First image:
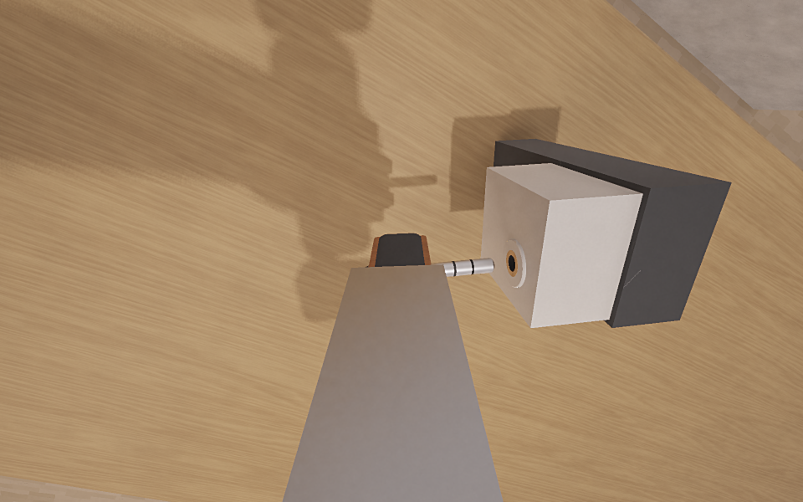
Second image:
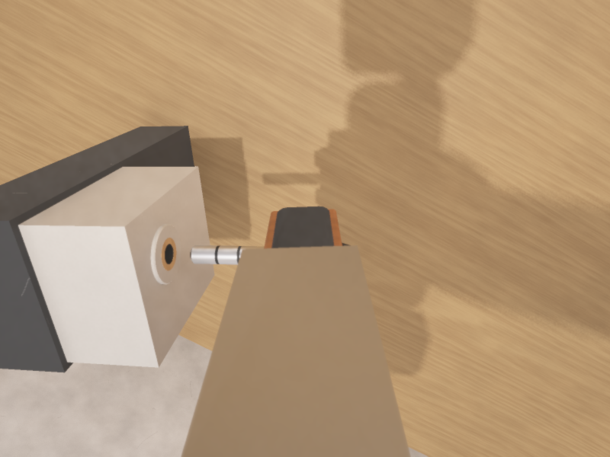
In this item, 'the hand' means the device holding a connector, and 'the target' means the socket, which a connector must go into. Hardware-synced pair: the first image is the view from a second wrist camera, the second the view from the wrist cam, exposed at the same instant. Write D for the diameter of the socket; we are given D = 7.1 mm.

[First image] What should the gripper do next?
It's lined up and straight, so push it straight in.
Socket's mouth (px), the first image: [511, 263]
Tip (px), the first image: [492, 265]
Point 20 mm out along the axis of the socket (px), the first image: [465, 267]
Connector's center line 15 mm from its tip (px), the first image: [457, 268]
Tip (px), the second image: [192, 254]
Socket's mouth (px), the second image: [169, 254]
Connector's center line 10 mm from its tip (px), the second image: [220, 254]
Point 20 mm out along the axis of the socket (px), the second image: [225, 255]
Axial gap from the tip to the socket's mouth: 0.8 cm
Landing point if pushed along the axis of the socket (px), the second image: [169, 253]
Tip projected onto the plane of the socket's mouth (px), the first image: [511, 263]
